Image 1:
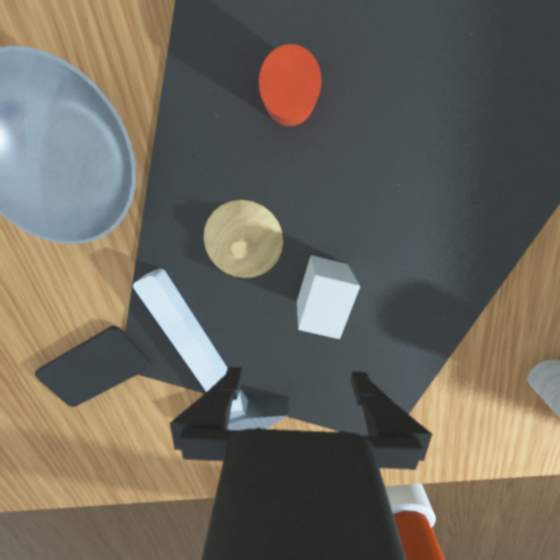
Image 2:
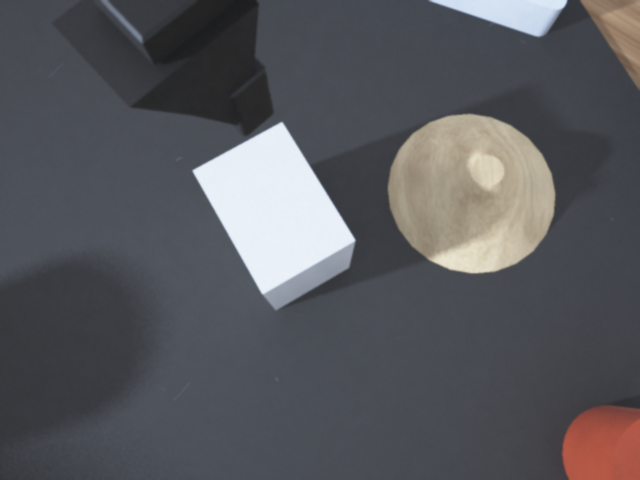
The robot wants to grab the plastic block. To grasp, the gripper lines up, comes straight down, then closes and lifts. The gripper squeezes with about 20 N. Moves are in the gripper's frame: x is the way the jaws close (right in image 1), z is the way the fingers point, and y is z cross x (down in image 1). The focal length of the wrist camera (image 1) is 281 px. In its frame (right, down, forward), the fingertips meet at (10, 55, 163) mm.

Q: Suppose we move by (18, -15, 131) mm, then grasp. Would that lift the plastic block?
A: No
